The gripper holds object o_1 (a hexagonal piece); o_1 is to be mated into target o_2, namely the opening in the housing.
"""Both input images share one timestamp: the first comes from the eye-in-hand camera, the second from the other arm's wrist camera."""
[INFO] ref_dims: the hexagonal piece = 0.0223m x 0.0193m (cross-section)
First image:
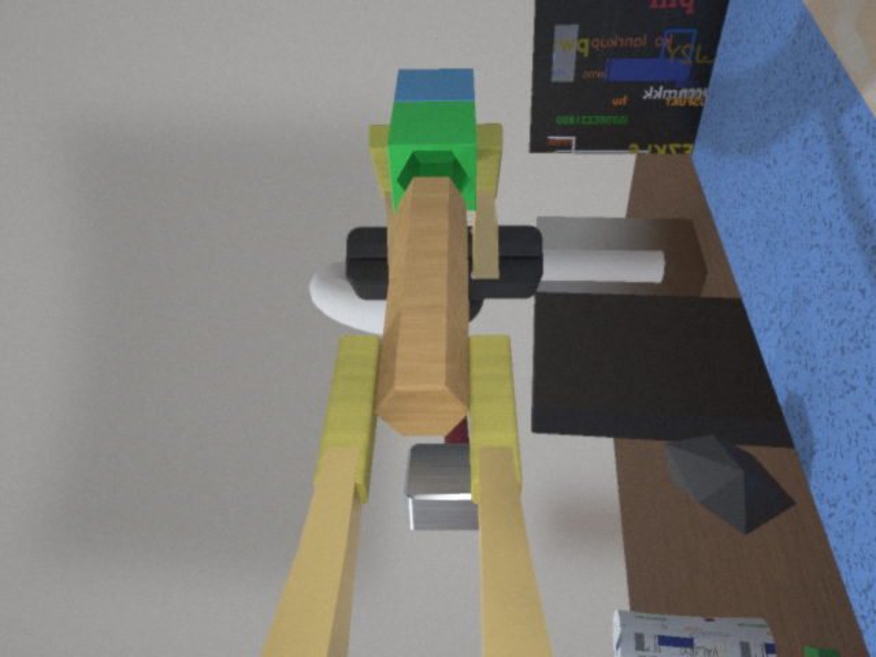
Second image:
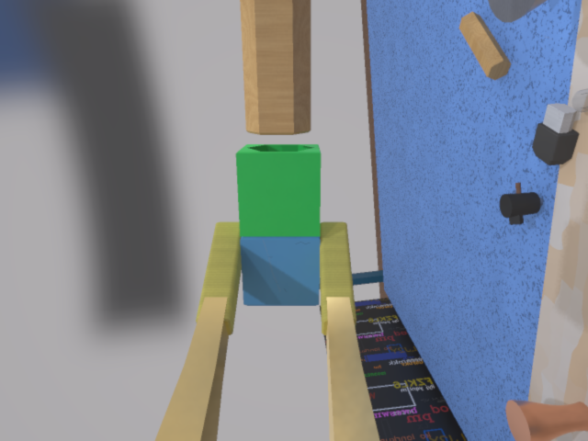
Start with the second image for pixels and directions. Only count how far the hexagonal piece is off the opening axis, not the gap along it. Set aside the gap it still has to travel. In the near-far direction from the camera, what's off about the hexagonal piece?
It's too near the camera.
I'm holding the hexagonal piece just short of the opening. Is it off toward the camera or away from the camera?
It's off toward the camera.
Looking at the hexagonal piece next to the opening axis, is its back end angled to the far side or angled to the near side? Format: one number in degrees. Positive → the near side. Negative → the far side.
0
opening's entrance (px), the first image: (433, 179)
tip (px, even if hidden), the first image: (432, 202)
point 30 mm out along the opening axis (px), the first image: (430, 236)
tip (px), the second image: (278, 132)
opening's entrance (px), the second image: (280, 147)
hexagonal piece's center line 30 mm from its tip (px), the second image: (276, 37)
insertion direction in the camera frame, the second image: [0.00, 0.95, 0.30]
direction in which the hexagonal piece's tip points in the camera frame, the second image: [0.00, 0.95, 0.30]
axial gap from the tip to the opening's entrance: 5.7 mm
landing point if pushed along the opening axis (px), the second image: (278, 149)
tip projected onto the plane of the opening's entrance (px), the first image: (433, 192)
